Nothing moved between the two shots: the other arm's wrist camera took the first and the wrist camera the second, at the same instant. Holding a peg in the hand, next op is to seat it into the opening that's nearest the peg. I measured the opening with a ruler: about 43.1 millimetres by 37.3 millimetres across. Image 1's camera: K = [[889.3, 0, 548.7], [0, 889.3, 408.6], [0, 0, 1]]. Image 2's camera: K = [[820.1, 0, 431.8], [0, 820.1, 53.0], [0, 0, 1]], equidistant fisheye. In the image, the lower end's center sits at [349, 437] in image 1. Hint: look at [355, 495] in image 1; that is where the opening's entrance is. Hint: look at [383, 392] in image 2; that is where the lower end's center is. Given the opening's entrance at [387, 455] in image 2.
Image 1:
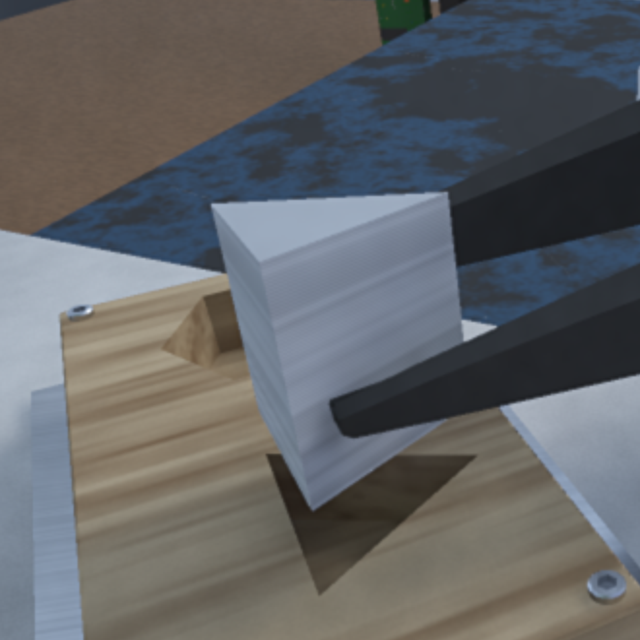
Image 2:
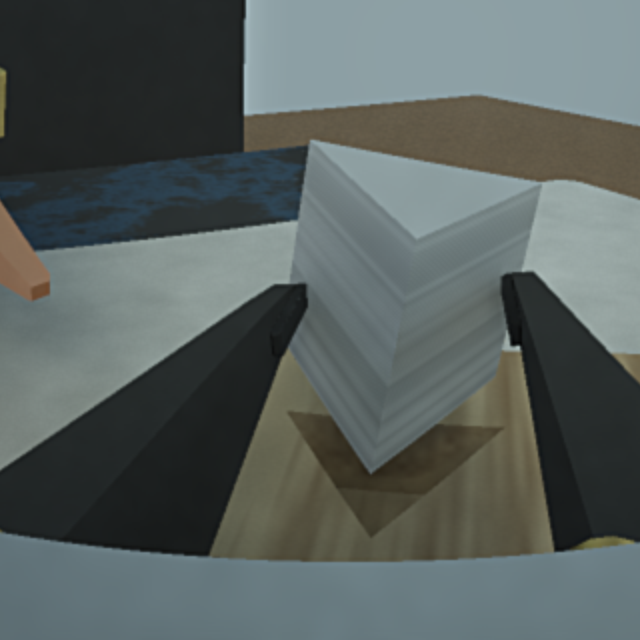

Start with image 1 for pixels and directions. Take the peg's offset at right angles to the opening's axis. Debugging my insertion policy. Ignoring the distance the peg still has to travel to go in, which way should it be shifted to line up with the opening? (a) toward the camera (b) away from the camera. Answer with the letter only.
b

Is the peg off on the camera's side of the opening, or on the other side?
the camera's side

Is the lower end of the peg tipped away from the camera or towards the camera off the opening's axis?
Towards

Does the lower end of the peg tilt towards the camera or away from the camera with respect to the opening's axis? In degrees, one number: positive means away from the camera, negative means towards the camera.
-9

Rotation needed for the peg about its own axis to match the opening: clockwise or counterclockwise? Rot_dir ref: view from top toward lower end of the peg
Clockwise

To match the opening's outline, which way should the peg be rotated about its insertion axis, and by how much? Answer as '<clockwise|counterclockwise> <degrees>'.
clockwise 2

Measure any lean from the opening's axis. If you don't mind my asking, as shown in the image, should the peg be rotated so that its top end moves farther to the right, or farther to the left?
Its top end should move 2° farther to the left.

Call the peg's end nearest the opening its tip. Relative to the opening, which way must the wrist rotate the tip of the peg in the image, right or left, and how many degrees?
Right, 2 degrees
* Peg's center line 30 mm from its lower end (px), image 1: [319, 275]
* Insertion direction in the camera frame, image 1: [0.05, 0.81, 0.58]
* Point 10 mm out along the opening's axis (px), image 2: [388, 409]
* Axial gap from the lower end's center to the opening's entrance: 14.0 mm
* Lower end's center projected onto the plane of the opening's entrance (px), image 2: [381, 457]
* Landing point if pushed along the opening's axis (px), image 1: [362, 497]

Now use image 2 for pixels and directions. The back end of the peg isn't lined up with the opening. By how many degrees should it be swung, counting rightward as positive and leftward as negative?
-8°

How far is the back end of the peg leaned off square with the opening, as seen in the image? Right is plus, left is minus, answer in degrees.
8°
